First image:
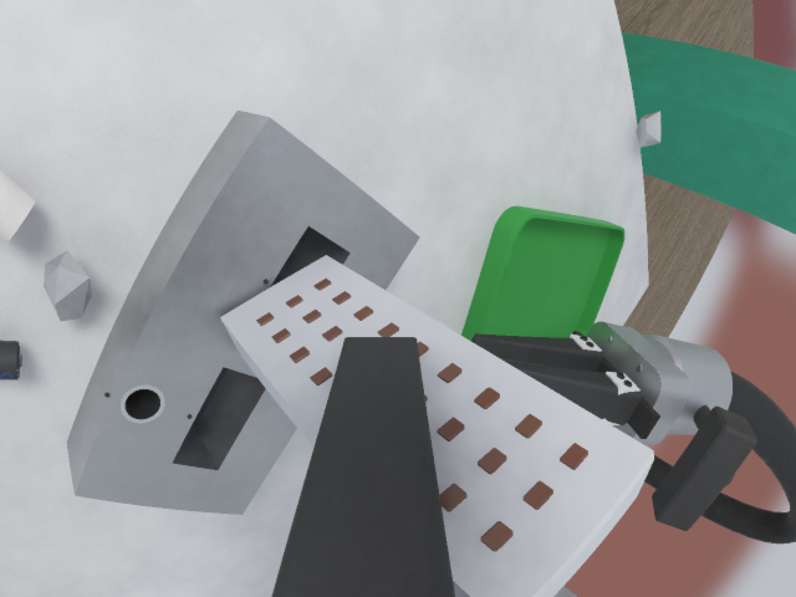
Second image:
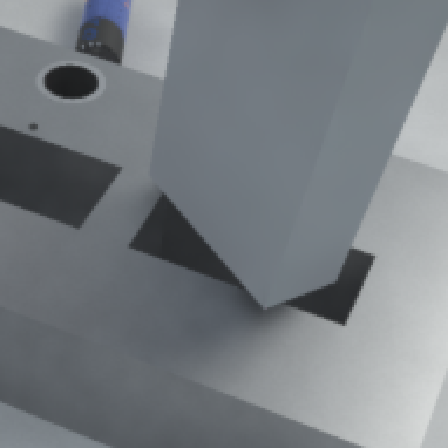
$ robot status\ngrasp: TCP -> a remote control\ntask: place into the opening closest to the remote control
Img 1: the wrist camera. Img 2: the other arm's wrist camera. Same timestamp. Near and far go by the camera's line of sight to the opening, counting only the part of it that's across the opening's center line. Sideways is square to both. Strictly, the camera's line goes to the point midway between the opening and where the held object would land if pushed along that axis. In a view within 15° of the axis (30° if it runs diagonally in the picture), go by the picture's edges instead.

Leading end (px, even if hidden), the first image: (282, 304)
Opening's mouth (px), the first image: (294, 295)
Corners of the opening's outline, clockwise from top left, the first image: (308, 225), (350, 252), (284, 358), (237, 341)
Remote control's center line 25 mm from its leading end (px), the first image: (315, 334)
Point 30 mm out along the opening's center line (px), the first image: (337, 334)
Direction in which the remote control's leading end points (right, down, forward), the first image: [-0.62, -0.37, 0.70]
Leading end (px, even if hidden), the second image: (238, 230)
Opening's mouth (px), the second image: (252, 251)
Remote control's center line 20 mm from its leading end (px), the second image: (261, 148)
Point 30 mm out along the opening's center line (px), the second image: (283, 124)
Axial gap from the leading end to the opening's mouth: 1 mm
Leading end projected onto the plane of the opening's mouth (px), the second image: (237, 234)
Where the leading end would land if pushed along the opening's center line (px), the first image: (281, 303)
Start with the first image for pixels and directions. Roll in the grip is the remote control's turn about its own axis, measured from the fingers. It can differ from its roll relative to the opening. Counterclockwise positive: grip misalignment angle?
+11.9°
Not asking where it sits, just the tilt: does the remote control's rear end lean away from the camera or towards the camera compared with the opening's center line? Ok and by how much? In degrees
Towards, 2.5°
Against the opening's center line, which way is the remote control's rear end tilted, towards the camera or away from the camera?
Towards
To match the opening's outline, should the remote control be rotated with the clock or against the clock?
against
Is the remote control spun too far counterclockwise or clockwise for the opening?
Clockwise
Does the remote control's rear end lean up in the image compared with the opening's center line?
Yes
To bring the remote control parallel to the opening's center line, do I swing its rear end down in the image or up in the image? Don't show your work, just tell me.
Down
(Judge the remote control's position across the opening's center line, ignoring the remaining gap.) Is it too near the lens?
Yes
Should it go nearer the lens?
No
